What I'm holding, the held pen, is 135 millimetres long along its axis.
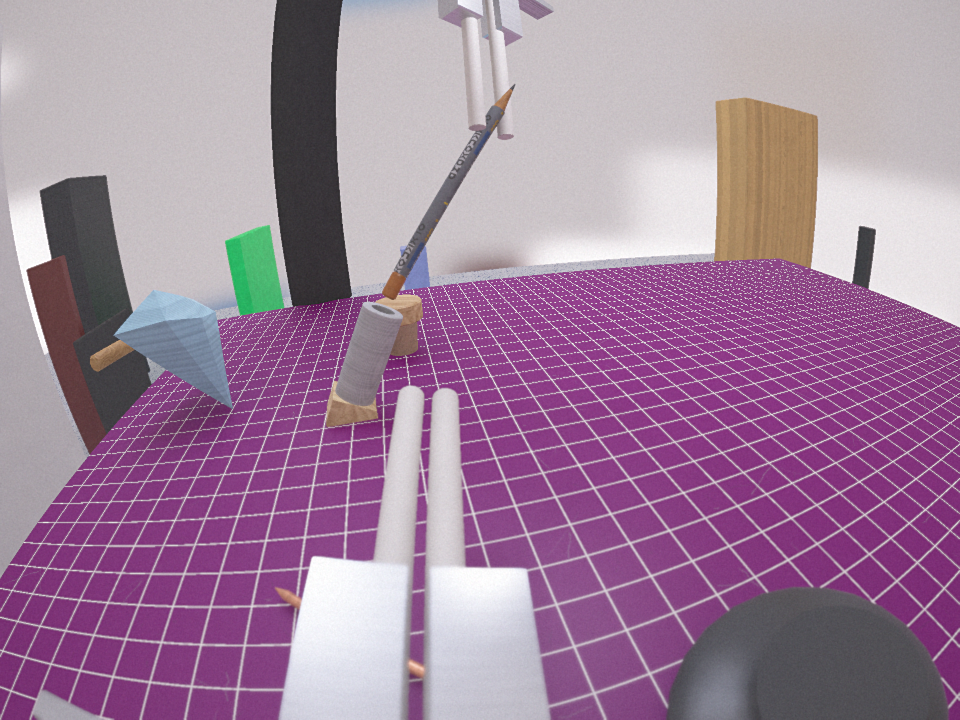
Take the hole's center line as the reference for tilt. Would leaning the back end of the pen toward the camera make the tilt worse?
No

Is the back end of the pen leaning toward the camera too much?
No

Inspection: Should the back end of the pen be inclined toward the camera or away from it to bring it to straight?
The back end should be inclined 7.2° toward the camera.

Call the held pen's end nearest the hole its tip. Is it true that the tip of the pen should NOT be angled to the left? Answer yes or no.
yes
